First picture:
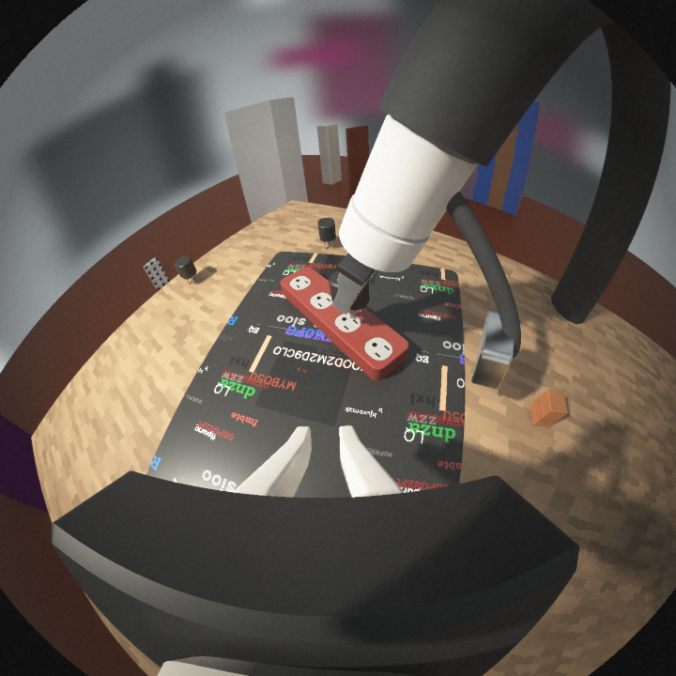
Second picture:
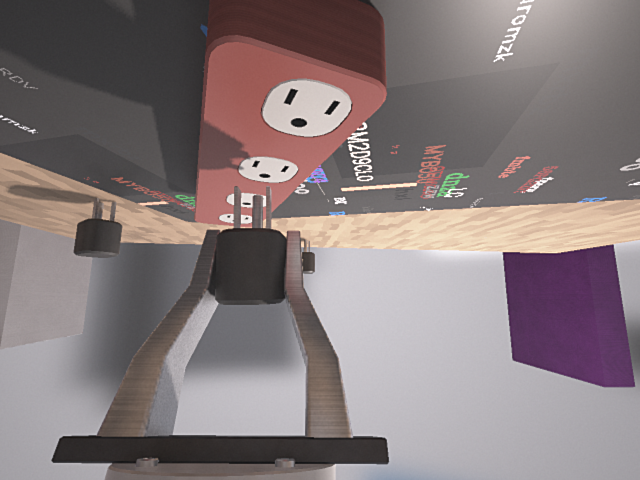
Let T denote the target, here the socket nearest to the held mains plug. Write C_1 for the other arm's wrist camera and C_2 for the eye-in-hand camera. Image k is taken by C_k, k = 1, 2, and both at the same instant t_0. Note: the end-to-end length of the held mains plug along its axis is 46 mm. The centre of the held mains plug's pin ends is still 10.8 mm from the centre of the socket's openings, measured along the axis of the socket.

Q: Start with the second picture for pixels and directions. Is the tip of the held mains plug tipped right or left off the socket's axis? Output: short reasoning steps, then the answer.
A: Tip at [255, 191]
30 mm back along its center line: [254, 262]
If it were straight, that would be at [252, 261]
The difference has a component of 2.2 px right
At about 2.47 px/mm, that's 2.2 / 2.47 = 0.9 mm
Its rear end leans asin(0.9 / 30) = 2° that way, so its tip points left
So: left
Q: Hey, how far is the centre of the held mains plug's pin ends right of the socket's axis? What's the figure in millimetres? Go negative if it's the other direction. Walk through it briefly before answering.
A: Tip at [255, 191], socket at [267, 171]
Gap along the axis ≈ 10.8 mm
Pushed straight in, it lands at [256, 168]
Its miss has a component of 11.3 px left
Scale that way ≈ 2.32 px/mm
Offset = 11.3 / 2.32 = 4.9 mm
So: -4.9
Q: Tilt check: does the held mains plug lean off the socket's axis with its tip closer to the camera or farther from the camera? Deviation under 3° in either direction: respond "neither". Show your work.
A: If it were straight, the held mains plug would be seen about 71° from end-on
It's seen about 73° from end-on
Its rear end leans 73 - 71 = 2° farther from the camera, so its tip points closer to the camera
So: neither
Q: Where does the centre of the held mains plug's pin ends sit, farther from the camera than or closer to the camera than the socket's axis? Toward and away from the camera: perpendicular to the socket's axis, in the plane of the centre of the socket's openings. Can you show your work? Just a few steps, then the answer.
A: The second picture: tip at [255, 191], socket at [267, 171]
The first picture: tip at [351, 313], socket at [347, 322]
Let g be the gap along the axis, d the offset away from the second picture's camera, and s the offset to the right in the second picture
s ≈ -4.9 mm
In the second picture it looks 9.0 mm out along the axis: 0.92 g + 0.39 d + 0.01 s = 9.0
In the first picture it looks 4.8 mm across the axis (right is positive): -0.76 d - 0.64 s = 4.8
Solving: g = 10.8 mm, d = -2.2 mm
So: closer
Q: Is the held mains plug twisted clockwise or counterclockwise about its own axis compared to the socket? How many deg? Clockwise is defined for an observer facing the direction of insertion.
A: counterclockwise, 21°
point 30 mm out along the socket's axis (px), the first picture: [346, 301]
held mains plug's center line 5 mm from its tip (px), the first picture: [351, 309]
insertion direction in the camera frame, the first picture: [0.07, 0.63, 0.78]
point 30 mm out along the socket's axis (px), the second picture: [265, 237]
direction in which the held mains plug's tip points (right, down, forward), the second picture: [-0.01, -0.99, 0.13]
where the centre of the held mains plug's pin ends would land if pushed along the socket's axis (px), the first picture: [352, 320]
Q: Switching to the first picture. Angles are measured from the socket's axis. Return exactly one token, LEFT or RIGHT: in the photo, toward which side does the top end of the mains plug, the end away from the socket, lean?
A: LEFT
